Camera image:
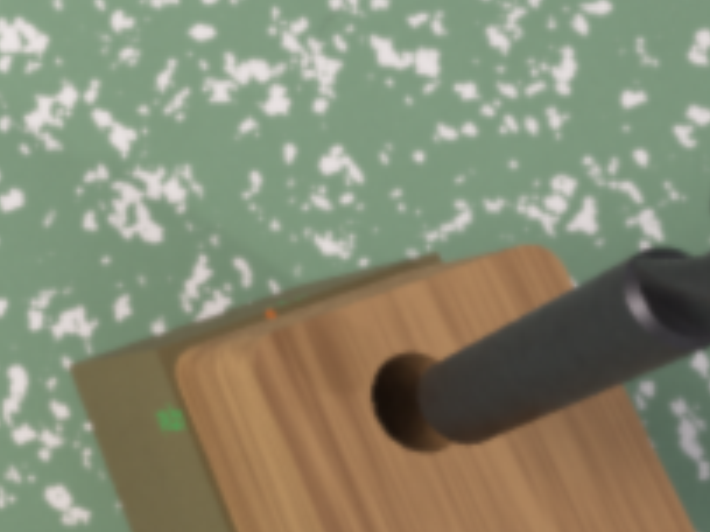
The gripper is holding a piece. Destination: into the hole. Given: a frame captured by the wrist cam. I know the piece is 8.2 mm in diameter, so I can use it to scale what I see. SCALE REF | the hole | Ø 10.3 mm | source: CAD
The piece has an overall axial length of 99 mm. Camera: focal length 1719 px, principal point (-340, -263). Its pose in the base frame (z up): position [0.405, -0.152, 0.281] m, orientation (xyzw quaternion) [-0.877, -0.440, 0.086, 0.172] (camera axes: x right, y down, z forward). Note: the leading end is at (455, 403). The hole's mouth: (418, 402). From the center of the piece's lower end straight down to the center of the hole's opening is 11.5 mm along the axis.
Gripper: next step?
Swing the piece's back end 9° down in the image, pivoting on its leading end. Move the piece 1.0 mm away from the camera. Then slide it straight in.
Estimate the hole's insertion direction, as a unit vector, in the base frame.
[0.00, 0.00, -1.00]
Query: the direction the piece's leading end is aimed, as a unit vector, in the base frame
[0.12, -0.11, -0.99]
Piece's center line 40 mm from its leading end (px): (652, 309)
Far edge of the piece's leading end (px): (487, 402)
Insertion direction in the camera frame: [0.00, 0.38, 0.93]
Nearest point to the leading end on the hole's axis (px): (464, 399)
